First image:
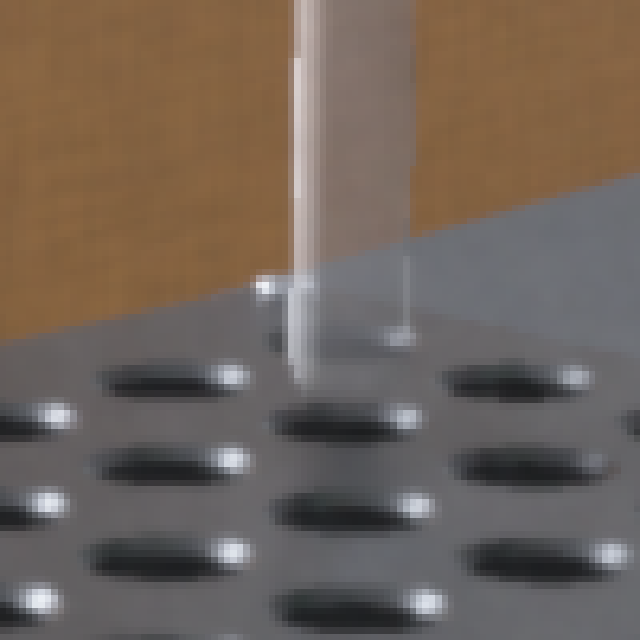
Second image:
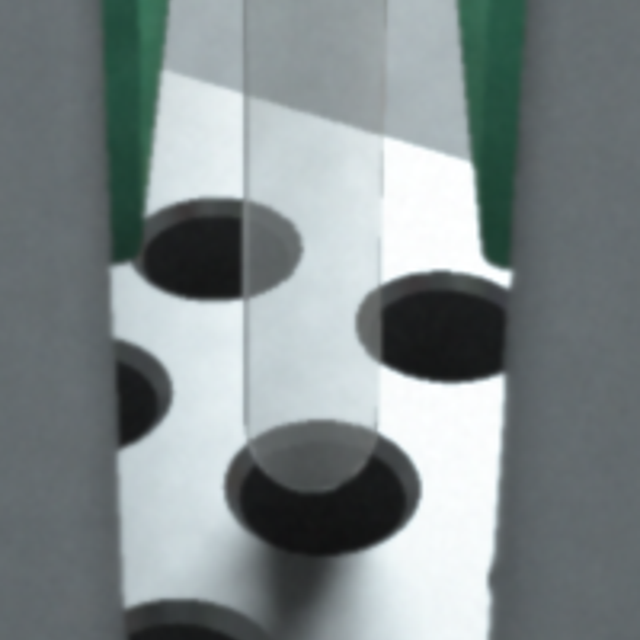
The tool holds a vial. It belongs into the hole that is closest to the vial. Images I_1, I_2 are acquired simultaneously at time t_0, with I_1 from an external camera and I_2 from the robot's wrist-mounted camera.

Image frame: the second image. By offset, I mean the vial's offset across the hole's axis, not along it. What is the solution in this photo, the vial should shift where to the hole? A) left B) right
B

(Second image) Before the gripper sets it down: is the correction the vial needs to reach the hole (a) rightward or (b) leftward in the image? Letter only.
a

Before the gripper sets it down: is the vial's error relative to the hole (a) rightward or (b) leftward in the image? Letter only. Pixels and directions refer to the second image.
b
